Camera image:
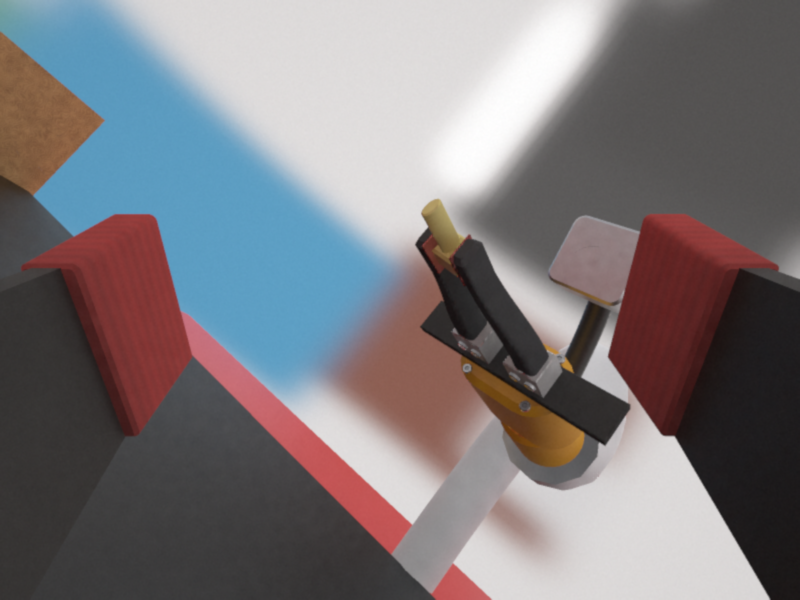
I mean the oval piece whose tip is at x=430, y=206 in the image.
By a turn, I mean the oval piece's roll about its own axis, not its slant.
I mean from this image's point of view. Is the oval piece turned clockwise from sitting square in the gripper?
yes
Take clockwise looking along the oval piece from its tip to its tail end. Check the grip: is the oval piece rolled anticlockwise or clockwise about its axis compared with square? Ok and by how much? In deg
clockwise, 9°
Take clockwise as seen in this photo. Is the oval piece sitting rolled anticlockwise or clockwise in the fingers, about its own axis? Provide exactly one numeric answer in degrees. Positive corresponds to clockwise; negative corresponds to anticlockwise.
9
